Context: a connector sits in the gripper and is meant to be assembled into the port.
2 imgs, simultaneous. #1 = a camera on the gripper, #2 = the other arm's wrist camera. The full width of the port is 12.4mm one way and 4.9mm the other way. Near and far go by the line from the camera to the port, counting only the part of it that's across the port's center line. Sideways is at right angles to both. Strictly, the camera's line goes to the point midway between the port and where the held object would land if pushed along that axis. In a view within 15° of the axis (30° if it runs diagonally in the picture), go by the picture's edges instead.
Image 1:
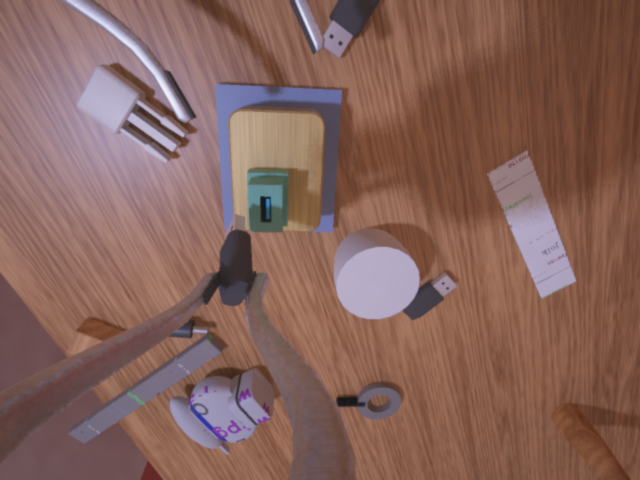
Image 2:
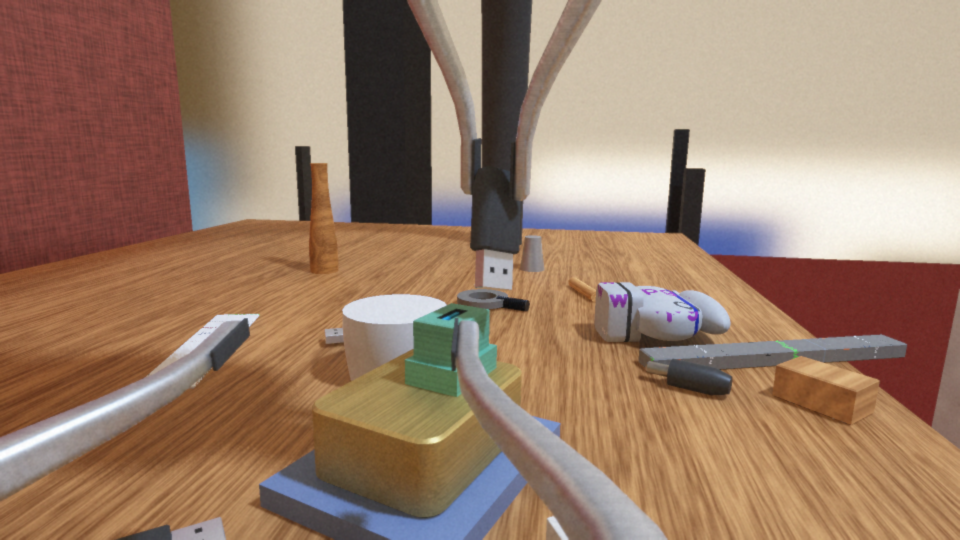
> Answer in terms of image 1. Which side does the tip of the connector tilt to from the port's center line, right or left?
left
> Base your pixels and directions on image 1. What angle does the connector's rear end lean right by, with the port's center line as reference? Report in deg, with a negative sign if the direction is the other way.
13
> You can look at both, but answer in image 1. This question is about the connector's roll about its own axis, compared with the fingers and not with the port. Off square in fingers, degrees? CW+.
+29°
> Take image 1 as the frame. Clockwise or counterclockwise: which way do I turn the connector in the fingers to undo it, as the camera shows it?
counterclockwise
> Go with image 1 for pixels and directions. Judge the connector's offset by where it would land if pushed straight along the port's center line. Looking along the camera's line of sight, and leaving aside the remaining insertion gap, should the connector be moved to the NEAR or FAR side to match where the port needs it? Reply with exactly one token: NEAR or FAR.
NEAR
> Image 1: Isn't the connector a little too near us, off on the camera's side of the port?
No
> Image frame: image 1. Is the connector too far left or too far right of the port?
left
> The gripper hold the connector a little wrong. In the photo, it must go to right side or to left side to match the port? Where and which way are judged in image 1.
Right side
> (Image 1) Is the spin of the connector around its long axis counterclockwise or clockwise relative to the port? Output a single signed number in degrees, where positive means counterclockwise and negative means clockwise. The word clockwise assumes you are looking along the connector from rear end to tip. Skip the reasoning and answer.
-24
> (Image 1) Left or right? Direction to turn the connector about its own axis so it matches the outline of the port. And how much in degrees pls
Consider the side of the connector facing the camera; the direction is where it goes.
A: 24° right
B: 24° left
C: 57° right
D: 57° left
B
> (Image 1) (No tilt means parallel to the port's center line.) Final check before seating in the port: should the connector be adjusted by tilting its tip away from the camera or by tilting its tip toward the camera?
It should be adjusted by tilting its tip 15° away from the camera.
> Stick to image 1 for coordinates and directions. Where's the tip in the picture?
[234, 225]
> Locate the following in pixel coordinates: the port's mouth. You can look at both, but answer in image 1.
[265, 209]
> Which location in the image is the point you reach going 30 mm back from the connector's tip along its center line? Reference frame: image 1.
[235, 277]
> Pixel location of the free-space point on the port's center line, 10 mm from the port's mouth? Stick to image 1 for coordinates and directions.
[264, 217]
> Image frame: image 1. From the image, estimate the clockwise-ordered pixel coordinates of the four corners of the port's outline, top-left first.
[259, 196], [271, 196], [271, 222], [260, 222]
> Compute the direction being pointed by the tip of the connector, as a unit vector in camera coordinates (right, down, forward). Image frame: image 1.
[-0.18, -0.67, 0.72]
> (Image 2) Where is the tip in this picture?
[493, 289]
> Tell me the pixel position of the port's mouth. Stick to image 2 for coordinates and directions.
[452, 314]
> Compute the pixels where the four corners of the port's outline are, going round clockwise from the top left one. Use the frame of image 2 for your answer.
[435, 318], [455, 308], [468, 310], [449, 320]
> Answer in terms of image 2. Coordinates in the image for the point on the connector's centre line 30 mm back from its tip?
[496, 196]
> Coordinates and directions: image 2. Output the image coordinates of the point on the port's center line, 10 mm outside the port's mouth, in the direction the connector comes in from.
[452, 284]
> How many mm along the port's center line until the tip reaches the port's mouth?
9 mm
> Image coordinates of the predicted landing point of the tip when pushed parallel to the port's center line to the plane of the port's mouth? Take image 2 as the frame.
[493, 316]
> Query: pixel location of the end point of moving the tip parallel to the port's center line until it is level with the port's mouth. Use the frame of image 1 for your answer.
[238, 217]
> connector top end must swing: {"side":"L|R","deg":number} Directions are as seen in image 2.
{"side":"L","deg":2}
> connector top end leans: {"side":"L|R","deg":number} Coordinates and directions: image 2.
{"side":"R","deg":2}
